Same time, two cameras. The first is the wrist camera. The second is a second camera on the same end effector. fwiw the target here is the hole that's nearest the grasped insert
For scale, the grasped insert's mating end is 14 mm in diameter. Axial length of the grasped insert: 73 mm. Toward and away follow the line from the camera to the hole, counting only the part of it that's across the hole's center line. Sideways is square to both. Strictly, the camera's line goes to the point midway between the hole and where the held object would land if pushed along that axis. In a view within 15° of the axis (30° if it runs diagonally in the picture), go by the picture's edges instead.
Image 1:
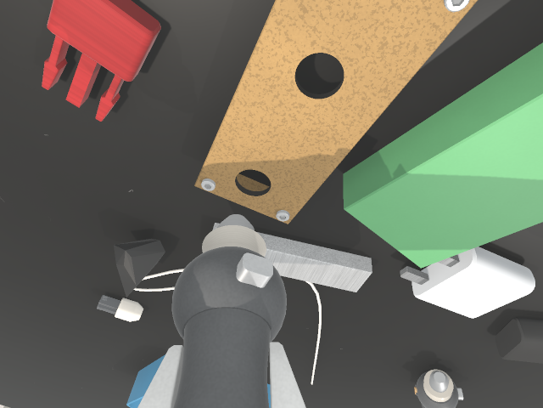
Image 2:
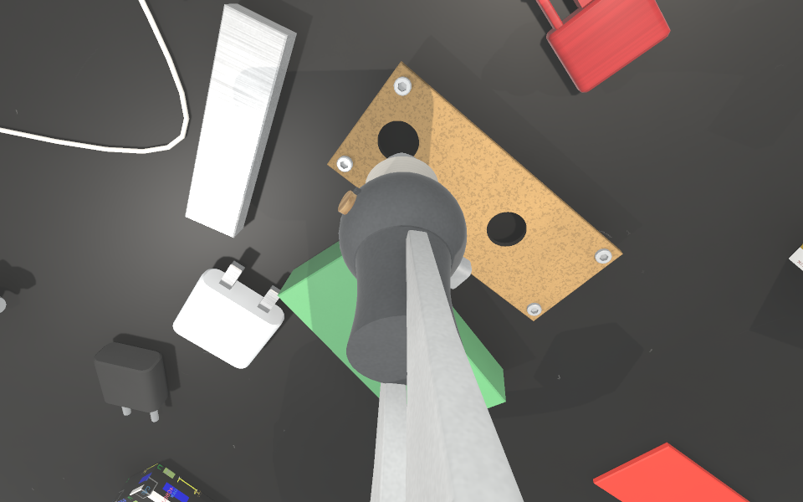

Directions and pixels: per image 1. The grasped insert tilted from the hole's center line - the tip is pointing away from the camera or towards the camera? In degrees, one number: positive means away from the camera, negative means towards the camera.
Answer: 12

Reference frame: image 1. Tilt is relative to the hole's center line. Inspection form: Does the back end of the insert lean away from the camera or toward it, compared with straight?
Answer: The back end leans 12° toward the camera.

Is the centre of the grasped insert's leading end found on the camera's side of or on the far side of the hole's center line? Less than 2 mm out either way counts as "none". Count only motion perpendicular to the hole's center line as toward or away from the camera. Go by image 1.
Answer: camera's side

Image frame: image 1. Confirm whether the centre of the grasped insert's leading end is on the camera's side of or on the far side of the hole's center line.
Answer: camera's side

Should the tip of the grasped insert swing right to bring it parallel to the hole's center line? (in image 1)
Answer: yes

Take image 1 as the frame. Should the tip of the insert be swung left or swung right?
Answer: It should be swung right.
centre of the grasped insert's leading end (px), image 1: (236, 223)
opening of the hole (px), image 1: (253, 183)
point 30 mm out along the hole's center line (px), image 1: (240, 237)
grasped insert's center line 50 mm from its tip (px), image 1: (226, 344)
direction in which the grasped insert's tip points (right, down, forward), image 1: [-0.03, -0.60, 0.80]
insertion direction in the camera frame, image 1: [0.13, -0.73, 0.68]
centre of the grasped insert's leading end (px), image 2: (401, 164)
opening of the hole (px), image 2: (398, 142)
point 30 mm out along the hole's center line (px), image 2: (385, 169)
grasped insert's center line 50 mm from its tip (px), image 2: (403, 272)
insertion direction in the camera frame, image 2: [0.13, -0.51, 0.85]
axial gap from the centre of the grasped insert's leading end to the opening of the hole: 26.8 mm
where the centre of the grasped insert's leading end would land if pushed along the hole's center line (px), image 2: (410, 140)
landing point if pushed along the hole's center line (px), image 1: (248, 175)

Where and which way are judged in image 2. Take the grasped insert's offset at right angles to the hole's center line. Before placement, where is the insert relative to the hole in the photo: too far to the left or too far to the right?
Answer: It's too far to the right.
